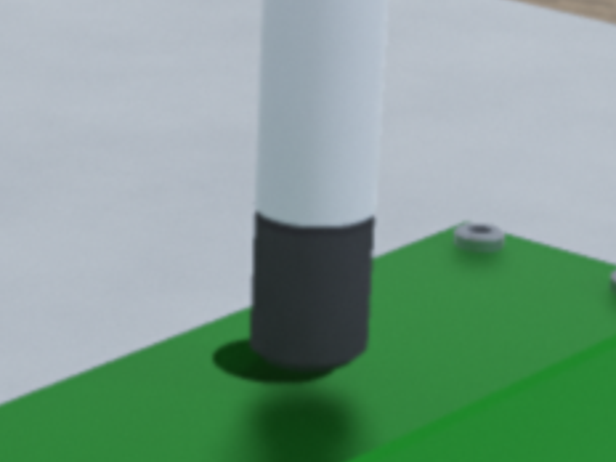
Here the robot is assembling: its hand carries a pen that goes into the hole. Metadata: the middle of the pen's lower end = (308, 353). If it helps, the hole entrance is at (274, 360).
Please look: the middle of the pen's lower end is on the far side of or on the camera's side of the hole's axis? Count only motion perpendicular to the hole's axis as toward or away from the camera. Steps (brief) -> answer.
Lower end at (308, 353), hole at (274, 360)
Gap along the axis ≈ 2.3 mm
Pushed straight in, it lands at (306, 379)
Its miss has a component of 17.0 px towards the camera
Scale that way ≈ 4.43 px/mm
Offset = 17.0 / 4.43 = 3.8 mm
Final answer: Camera's side
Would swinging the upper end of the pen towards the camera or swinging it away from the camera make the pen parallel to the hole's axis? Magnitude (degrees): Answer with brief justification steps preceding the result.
Lower end at (308, 353)
20 mm back along its center line: (319, 122)
If it were straight, that would be at (323, 121)
The difference has a component of 1.1 px towards the camera
At about 3.61 px/mm, that's 1.1 / 3.61 = 0.3 mm
Its upper end leans asin(0.3 / 20) = 1° that way, so its lower end points away from the camera
Final answer: Away, 1°
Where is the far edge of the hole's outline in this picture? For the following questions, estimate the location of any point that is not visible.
(276, 337)
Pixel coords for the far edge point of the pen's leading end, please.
(308, 335)
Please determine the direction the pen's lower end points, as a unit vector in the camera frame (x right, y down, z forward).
[-0.01, 0.90, 0.45]
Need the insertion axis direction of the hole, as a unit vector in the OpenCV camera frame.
[-0.03, 0.90, 0.43]
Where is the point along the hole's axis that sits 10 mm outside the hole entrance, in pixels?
(281, 248)
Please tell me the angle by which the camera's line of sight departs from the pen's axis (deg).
68°
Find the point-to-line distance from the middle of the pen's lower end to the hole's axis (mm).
4.7 mm
